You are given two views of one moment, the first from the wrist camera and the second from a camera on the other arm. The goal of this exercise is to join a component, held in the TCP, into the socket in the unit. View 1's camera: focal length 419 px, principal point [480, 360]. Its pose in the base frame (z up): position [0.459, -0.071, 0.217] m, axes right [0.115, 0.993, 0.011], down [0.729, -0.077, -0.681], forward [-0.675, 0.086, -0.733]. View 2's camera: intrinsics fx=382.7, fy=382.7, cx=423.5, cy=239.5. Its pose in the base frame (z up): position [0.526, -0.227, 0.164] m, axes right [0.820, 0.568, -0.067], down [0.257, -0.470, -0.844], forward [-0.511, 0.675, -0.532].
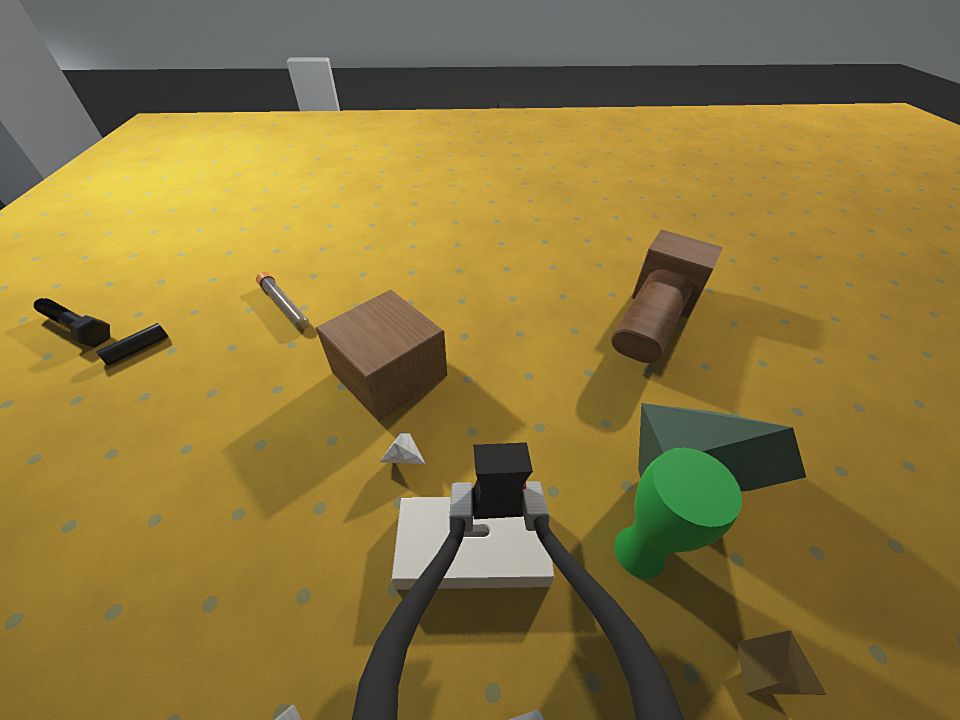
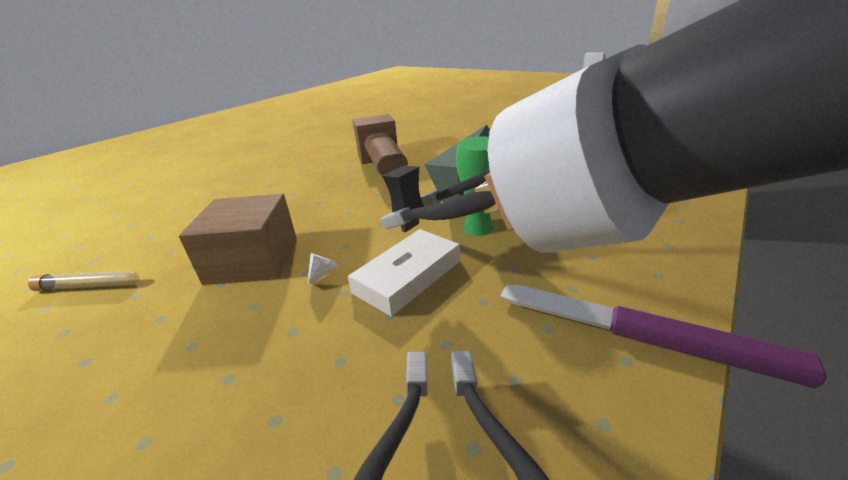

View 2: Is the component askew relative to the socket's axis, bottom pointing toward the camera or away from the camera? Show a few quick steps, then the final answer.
If it were straight, the component would be seen about 60° from end-on
It's seen about 66° from end-on
Its upper end leans 66 - 60 = 6° away from the camera, so its bottom points toward the camera
Final answer: Toward

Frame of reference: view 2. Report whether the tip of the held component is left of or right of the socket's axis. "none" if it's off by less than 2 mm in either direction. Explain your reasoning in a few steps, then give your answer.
Bottom at [410, 227], socket at [403, 258]
Gap along the axis ≈ 19.3 mm
Pushed straight in, it lands at [413, 250]
Its miss has a component of 10.7 px right
Scale that way ≈ 1.44 px/mm
Offset = 10.7 / 1.44 = 7.4 mm
Final answer: Right

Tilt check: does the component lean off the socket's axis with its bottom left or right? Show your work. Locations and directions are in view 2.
Bottom at [410, 227]
30 mm back along its center line: [403, 185]
If it were straight, that would be at [406, 186]
The difference has a component of 3.2 px left
At about 1.56 px/mm, that's 3.2 / 1.56 = 2.1 mm
Its upper end leans asin(2.1 / 30) = 4° that way, so its bottom points right
Final answer: Right

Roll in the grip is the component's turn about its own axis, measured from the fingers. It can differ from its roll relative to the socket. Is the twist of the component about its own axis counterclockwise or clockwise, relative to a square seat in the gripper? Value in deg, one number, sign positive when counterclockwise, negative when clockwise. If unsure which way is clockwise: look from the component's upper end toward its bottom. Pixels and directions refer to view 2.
4

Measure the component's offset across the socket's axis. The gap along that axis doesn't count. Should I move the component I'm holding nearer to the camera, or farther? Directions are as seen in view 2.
I should move it nearer.

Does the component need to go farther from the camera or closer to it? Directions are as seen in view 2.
Closer to the camera, by 8.3 mm.
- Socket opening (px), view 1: [471, 531]
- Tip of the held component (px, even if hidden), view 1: [496, 512]
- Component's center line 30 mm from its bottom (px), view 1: [500, 472]
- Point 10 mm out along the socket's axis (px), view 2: [401, 246]
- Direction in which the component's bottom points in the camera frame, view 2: [0.14, 0.89, 0.44]
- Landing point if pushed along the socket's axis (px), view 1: [494, 529]

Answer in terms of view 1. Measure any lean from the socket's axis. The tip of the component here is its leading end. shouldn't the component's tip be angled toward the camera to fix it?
no

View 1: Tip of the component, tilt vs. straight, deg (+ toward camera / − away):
7°
